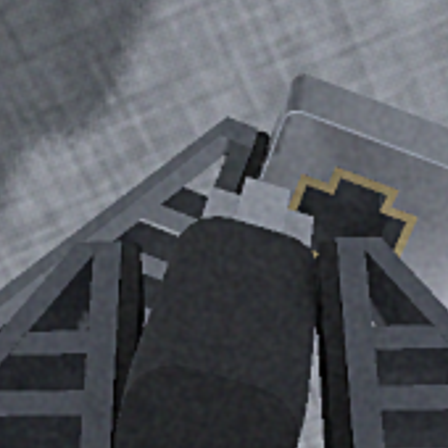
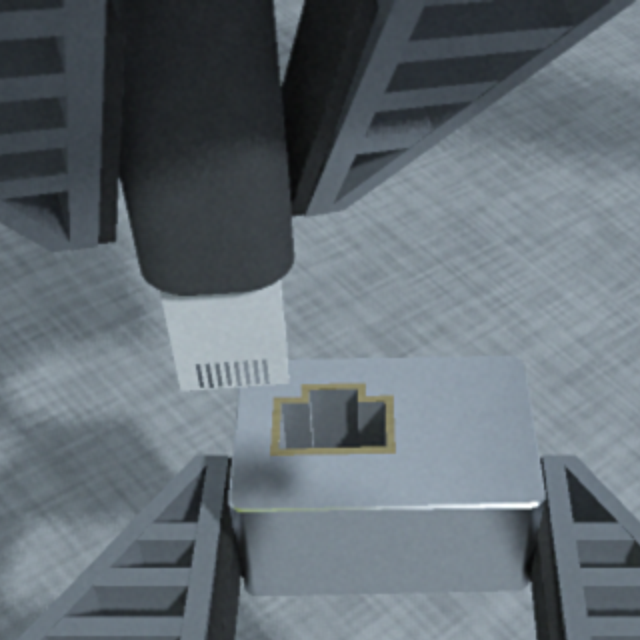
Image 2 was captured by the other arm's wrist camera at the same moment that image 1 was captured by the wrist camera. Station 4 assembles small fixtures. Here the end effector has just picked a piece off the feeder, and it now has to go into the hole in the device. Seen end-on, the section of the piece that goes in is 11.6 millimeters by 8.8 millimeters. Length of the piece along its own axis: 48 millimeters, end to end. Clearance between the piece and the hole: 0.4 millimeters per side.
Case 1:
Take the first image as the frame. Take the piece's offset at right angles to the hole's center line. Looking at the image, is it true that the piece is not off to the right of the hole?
Yes
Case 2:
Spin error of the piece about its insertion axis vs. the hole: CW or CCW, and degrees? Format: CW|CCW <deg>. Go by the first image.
CCW 4
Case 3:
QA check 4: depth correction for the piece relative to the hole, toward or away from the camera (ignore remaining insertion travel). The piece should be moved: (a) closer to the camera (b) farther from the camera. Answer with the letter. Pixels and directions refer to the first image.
b
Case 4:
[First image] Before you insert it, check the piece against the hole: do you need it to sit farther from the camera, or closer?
Farther
